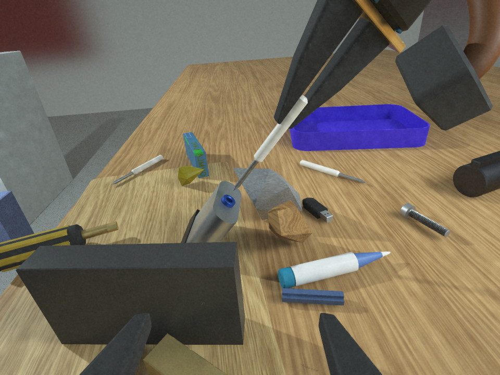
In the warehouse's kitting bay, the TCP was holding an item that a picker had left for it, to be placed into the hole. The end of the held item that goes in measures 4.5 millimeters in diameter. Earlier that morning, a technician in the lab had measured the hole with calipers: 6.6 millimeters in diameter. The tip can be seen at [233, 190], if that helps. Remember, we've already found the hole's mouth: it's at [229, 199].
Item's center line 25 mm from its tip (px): [248, 171]
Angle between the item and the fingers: 6°
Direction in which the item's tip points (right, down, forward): [-0.54, 0.68, 0.51]
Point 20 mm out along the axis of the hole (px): [241, 183]
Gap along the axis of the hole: 9.1 mm
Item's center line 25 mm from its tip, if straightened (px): [249, 170]
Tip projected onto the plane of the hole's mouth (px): [228, 197]
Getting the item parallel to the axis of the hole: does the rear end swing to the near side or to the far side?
Far side
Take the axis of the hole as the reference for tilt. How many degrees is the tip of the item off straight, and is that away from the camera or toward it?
5°, away from the camera
